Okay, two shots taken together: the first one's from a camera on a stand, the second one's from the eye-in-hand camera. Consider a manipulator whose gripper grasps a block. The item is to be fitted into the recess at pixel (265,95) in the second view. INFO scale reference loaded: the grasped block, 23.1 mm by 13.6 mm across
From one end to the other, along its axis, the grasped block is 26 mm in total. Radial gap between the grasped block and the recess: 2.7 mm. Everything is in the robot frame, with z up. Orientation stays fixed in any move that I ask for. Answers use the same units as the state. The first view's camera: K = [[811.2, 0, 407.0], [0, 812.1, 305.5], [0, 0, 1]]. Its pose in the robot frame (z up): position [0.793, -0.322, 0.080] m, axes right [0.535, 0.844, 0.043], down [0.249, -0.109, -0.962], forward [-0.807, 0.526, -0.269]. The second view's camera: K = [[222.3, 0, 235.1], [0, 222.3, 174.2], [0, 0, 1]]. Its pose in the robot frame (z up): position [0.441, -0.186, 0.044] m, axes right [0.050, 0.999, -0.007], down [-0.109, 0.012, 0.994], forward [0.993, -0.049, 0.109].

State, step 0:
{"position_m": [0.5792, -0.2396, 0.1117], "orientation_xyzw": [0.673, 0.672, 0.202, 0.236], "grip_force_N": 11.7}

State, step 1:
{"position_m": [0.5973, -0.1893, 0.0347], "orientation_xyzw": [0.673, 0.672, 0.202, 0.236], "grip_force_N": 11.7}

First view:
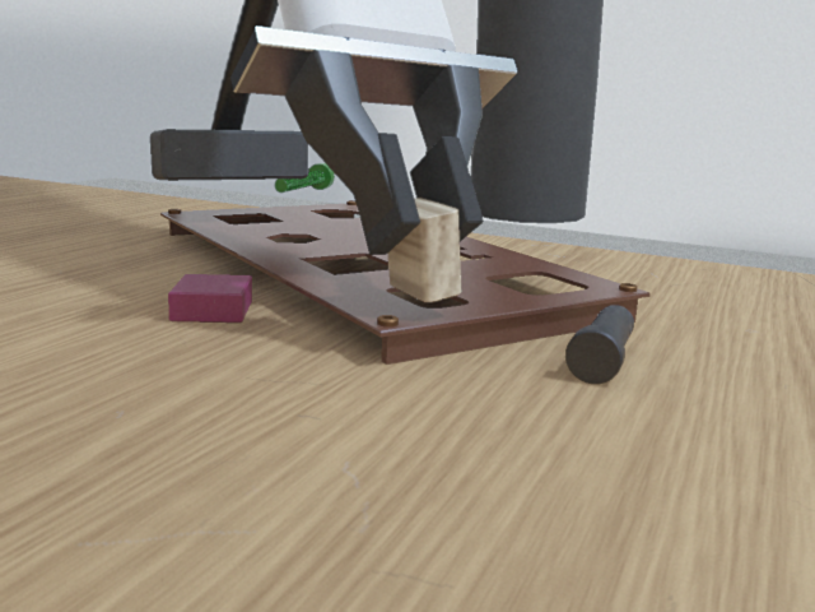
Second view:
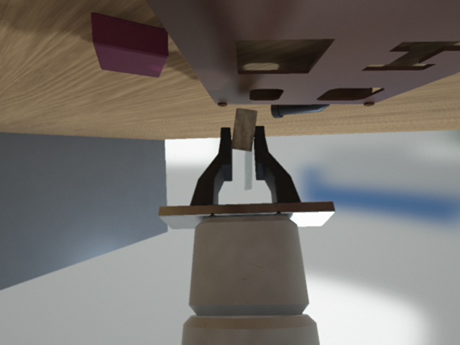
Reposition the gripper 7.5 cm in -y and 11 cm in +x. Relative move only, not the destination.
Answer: [0.1100, -0.0750, 0.0000]
